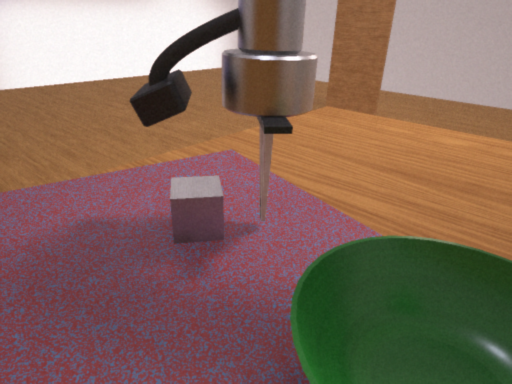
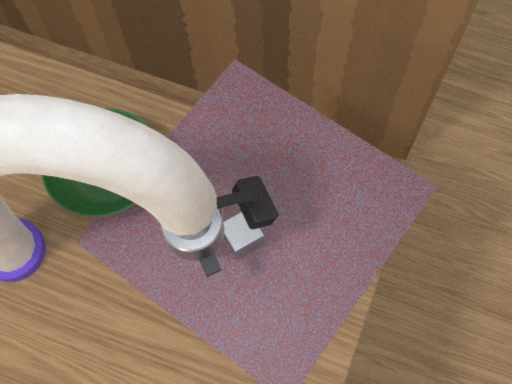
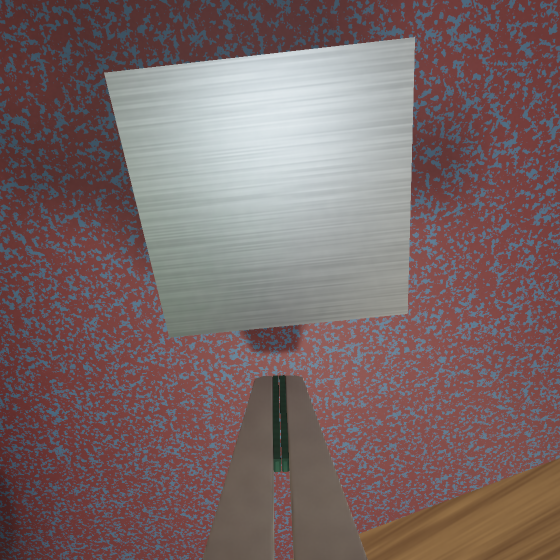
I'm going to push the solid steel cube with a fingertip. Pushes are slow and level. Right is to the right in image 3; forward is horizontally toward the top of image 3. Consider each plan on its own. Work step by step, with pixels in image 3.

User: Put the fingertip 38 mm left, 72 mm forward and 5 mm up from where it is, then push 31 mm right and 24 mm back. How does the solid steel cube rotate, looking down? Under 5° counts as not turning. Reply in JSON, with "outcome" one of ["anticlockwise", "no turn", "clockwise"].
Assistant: Center of mass: (274, 183)
Path: (104, 131) to (250, 236)
Looking along the push, its line passes 15 mm right of the center of mass.
Pushing on the right turns it counterclockwise.
Answer: {"outcome": "anticlockwise"}

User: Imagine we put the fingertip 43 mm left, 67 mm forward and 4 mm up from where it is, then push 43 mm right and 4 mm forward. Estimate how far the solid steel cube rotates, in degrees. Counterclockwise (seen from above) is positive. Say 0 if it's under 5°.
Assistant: Center of mass: (274, 183)
Path: (89, 152) to (280, 131)
Looking along the push, its line passes 10 mm left of the center of mass.
Pushing on the left turns it clockwise.
Answer: -38
